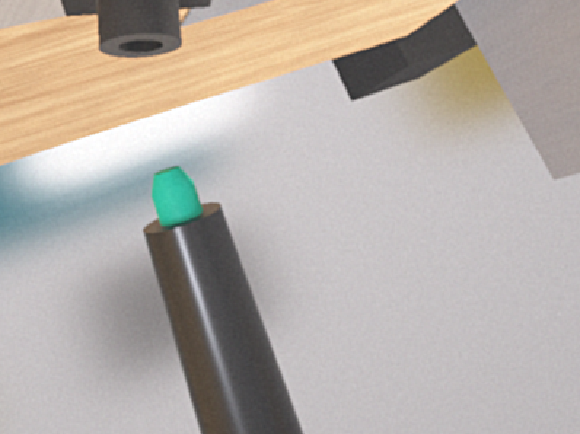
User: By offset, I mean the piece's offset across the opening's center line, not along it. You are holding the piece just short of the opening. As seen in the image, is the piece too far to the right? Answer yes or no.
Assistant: Yes
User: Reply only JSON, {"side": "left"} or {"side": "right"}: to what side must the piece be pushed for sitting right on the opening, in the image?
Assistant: {"side": "left"}
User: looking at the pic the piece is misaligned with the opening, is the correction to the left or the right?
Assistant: to the left
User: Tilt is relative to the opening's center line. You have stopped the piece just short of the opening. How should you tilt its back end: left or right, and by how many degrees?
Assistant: Left, 14°
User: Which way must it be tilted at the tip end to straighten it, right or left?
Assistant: right
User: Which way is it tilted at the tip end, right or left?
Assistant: left
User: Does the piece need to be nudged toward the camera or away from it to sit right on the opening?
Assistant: Away from it
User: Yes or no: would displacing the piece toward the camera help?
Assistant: No
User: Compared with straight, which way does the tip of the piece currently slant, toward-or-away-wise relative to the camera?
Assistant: Toward the camera
